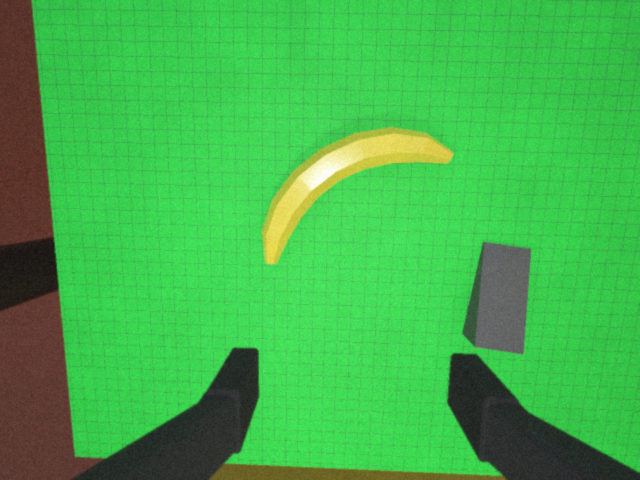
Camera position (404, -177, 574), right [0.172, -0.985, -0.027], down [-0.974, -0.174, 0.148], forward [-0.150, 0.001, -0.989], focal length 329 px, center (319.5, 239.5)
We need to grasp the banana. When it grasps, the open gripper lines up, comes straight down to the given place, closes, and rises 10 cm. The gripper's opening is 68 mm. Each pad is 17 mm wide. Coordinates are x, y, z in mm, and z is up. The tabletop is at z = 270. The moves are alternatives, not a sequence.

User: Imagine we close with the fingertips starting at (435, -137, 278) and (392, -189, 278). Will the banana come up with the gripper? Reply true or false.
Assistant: true

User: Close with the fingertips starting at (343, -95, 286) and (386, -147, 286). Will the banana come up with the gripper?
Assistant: No

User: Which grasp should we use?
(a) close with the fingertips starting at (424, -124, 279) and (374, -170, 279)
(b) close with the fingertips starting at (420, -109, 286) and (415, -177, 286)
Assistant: (a)

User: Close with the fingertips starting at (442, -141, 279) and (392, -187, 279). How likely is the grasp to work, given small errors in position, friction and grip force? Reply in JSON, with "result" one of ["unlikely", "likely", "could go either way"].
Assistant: {"result": "likely"}

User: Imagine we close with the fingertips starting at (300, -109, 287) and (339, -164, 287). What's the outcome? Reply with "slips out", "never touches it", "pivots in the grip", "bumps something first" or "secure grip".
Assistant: never touches it

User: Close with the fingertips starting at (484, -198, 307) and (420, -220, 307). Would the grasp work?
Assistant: No

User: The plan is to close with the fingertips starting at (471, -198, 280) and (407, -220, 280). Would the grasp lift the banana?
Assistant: Yes
